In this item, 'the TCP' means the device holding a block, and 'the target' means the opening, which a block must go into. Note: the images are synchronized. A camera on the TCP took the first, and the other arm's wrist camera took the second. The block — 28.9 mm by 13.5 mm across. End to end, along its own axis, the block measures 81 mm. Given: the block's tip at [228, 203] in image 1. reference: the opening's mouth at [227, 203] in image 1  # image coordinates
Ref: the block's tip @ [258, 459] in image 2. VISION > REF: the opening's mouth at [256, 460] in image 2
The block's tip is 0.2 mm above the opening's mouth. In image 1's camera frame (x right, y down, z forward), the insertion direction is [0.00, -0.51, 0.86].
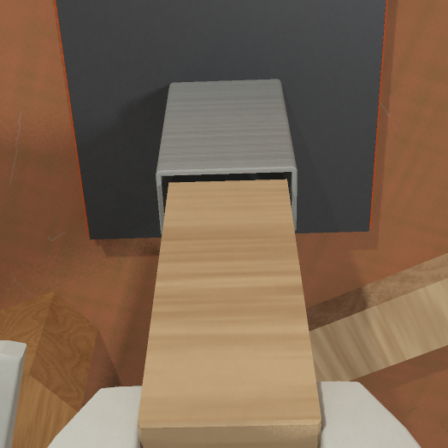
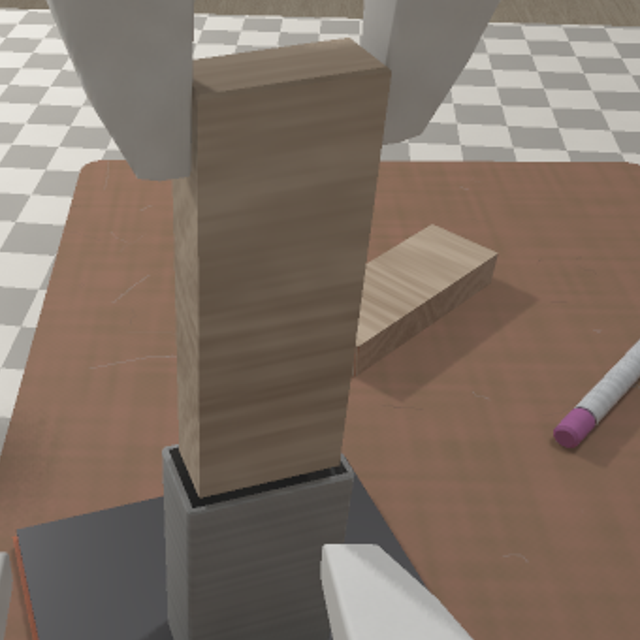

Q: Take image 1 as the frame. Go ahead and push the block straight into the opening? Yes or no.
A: Yes. It's lined up and straight, so guide it straight in.
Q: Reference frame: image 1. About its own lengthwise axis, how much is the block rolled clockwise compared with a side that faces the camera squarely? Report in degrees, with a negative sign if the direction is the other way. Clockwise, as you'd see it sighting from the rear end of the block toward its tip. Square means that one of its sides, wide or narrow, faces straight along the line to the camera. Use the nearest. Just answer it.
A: -1
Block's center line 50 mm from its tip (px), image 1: [229, 332]
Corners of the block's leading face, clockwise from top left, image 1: [171, 183], [284, 180], [284, 223], [174, 226]
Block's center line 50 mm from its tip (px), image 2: [269, 246]
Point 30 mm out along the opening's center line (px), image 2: [263, 342]
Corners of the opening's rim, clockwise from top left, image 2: [168, 449], [314, 417], [348, 472], [192, 508]
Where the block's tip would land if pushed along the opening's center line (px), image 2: [258, 460]
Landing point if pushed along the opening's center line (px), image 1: [228, 203]
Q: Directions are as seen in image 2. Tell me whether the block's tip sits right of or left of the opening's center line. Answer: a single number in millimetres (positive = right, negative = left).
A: 0
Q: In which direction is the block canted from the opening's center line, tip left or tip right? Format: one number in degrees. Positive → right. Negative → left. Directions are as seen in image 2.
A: 0
